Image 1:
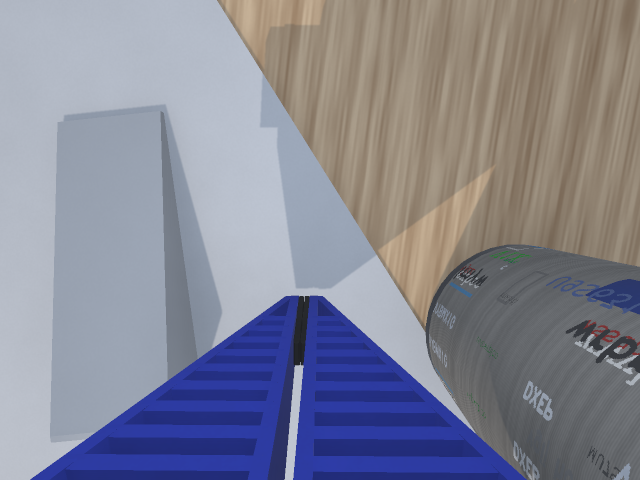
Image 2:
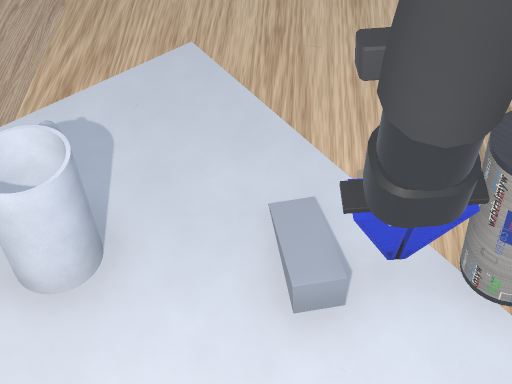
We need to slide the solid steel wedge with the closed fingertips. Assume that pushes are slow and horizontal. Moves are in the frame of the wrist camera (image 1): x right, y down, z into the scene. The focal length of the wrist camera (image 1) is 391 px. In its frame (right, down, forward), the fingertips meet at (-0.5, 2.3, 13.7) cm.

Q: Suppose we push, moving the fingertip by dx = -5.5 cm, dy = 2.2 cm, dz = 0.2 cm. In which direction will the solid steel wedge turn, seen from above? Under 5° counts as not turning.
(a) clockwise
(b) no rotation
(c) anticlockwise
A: a

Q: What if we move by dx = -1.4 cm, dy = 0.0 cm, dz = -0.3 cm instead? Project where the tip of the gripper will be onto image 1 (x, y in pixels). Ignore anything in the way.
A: (263, 307)
